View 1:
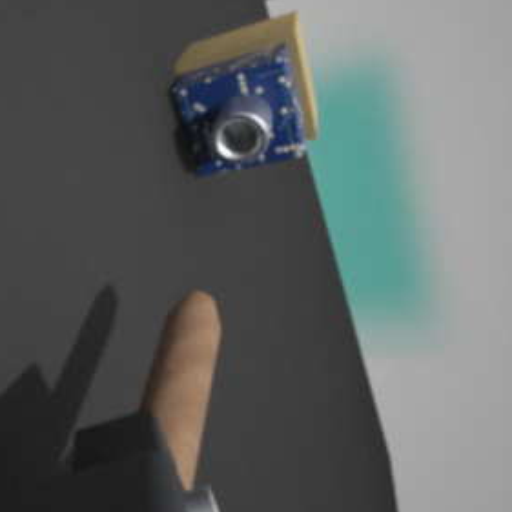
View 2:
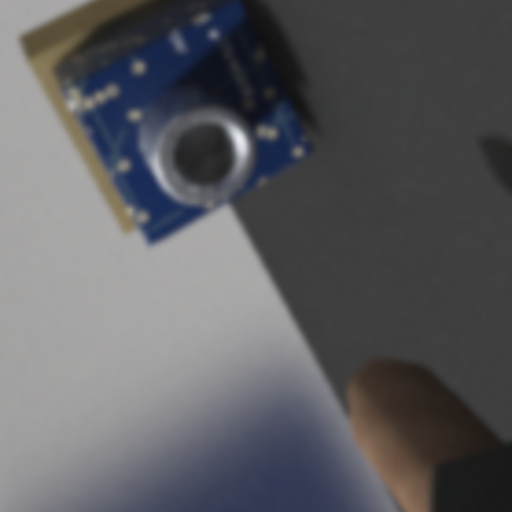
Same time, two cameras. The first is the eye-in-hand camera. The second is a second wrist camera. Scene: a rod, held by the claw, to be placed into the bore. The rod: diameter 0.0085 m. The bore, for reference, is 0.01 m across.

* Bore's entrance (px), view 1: (238, 139)
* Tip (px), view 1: (198, 302)
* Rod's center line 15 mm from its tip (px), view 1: (180, 375)
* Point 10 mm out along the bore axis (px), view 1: (234, 154)
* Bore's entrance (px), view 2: (207, 155)
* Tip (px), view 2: (376, 387)
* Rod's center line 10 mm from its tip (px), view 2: (422, 439)
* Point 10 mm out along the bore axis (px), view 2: (223, 174)
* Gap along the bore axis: 70.9 mm
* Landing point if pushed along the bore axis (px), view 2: (200, 168)
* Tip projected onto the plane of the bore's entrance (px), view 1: (243, 134)
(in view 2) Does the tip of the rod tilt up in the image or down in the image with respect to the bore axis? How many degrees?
3 degrees down
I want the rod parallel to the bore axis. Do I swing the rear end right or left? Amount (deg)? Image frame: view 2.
1 degree right
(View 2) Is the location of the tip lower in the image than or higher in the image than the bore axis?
Lower
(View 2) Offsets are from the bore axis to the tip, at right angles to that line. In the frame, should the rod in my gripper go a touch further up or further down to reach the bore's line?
up
